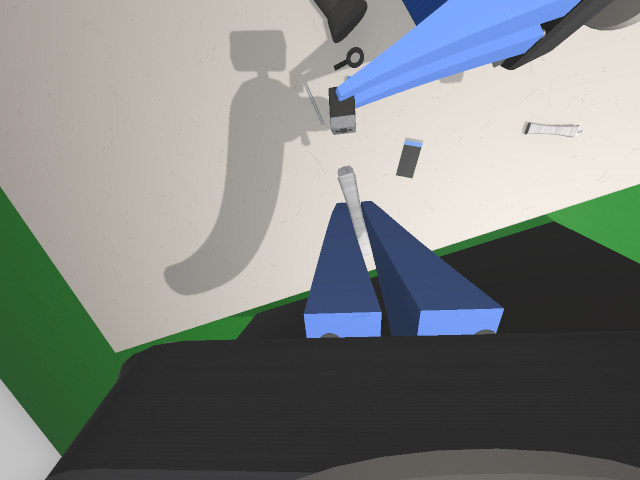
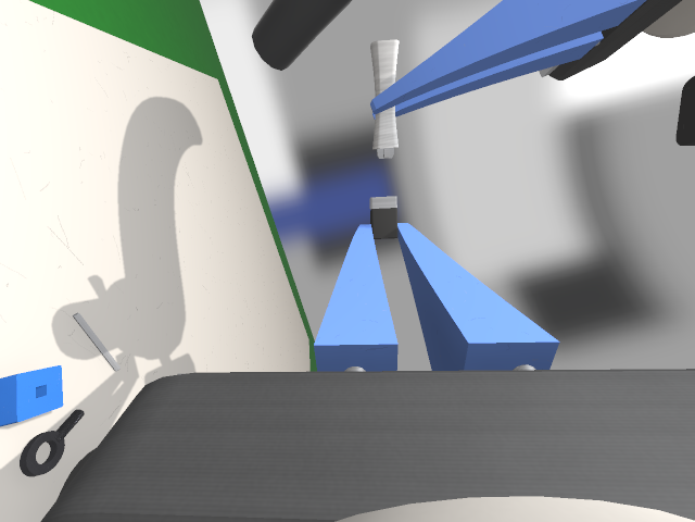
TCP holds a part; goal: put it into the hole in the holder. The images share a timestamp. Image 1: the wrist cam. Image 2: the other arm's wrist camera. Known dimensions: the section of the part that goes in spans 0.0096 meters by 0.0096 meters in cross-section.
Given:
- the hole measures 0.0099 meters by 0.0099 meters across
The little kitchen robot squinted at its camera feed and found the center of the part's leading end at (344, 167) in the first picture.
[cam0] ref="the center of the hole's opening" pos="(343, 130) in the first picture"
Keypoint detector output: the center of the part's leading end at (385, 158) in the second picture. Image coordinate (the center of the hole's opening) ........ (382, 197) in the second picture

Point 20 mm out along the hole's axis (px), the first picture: (345, 163)
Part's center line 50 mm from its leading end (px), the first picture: (364, 243)
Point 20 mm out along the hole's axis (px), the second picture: (381, 163)
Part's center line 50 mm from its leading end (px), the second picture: (384, 60)
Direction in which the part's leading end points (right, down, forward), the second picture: [0.06, 0.95, 0.29]
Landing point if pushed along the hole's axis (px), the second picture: (386, 197)
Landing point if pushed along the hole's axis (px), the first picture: (342, 129)
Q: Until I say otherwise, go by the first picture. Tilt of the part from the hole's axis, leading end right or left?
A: Left
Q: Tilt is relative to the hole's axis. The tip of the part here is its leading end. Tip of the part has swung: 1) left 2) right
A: 1
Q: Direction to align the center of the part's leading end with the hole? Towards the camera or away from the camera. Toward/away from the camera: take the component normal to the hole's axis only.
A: Away
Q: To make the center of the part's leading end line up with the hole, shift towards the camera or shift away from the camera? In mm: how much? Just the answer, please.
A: Away, 2 mm
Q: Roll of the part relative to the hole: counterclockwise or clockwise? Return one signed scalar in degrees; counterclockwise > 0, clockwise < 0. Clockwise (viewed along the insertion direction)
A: +4
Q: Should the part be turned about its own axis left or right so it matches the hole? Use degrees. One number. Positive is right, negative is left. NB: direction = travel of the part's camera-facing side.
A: +4
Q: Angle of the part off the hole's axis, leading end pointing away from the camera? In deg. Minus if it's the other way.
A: +1
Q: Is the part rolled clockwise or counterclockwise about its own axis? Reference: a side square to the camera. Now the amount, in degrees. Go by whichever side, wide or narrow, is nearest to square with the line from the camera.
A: Hard to tell from this view: somewhere between 15° clockwise and 16° counterclockwise. A closer look or another angle would help.
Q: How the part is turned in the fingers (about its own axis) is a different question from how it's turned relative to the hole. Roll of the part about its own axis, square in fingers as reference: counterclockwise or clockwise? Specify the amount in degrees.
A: Counterclockwise, 12°
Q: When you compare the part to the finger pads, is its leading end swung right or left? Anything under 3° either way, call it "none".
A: Left
